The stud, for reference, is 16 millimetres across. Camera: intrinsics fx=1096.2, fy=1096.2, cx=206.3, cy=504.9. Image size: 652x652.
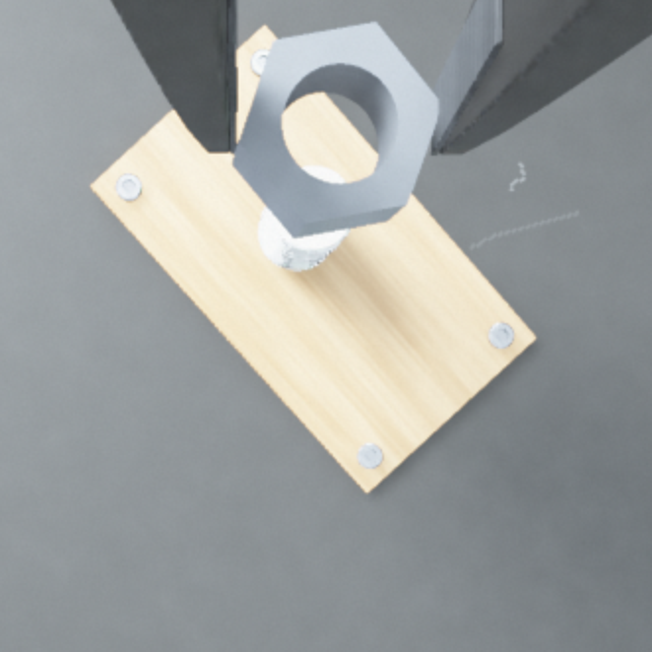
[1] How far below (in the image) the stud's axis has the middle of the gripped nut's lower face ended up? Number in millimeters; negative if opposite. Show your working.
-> Bottom at (325, 147), stud at (314, 208)
Gap along the axis ≈ 31.0 mm
Pushed straight on, it lands at (297, 191)
Its miss has a component of 16.6 px up in the image
Scale that way ≈ 5.59 px/mm
Offset = 16.6 / 5.59 = 3.0 mm
Answer: -3.0

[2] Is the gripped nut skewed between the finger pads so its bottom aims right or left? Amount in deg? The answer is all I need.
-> left, 5°

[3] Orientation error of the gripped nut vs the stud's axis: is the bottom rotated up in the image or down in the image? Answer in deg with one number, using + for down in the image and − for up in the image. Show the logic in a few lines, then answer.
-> Bottom at (325, 147)
10 mm back along its center line: (336, 130)
If it were straight, that would be at (336, 130)
The difference has a component of 0.0 px up in the image
At about 7.07 px/mm, that's 0.0 / 7.07 = 0.0 mm
Its top leans asin(0.0 / 10) = 0° that way
Answer: 0
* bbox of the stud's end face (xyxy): [274, 168, 353, 248]
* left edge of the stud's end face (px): (274, 207)
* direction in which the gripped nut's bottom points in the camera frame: [-0.05, -0.07, 1.00]
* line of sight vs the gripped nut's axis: 17°
